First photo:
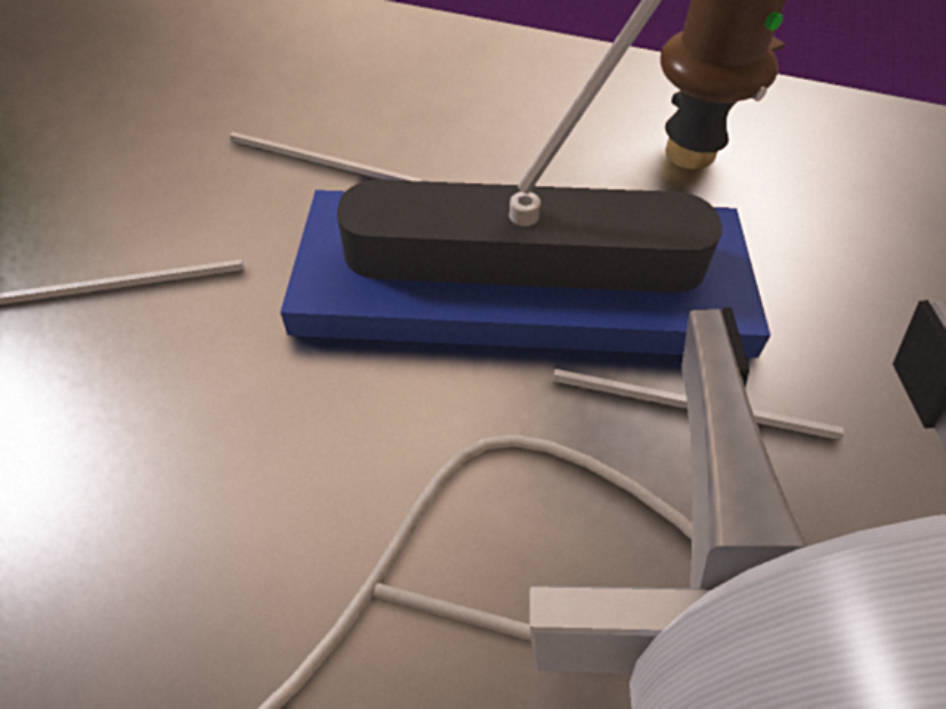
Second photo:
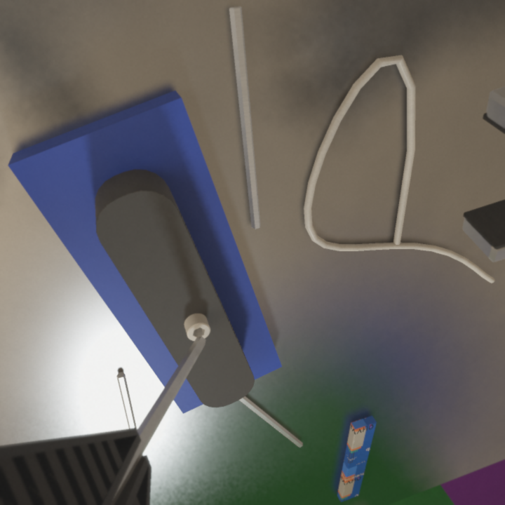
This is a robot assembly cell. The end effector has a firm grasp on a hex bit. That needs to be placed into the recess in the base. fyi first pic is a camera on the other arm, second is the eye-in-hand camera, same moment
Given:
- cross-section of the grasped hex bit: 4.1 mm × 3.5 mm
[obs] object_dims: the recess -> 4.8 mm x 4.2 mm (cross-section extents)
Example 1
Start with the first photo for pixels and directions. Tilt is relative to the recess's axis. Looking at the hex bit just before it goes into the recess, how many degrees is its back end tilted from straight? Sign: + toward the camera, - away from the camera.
-20°

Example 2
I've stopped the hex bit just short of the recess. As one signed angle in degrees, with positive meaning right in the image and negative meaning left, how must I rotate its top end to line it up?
-28°

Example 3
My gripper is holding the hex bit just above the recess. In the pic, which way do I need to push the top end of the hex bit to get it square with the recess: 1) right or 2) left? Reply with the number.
2
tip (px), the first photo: (522, 190)
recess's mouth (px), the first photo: (525, 200)
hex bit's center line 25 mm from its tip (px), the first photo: (573, 115)
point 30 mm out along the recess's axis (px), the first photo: (534, 109)
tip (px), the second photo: (200, 340)
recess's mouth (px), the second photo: (199, 332)
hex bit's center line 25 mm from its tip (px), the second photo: (182, 372)
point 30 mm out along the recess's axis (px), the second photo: (220, 397)
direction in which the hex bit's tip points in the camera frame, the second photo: [0.11, -0.17, 0.98]
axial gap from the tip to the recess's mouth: 3.2 mm
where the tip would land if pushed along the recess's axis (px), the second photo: (199, 334)
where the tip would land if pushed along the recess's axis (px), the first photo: (522, 199)
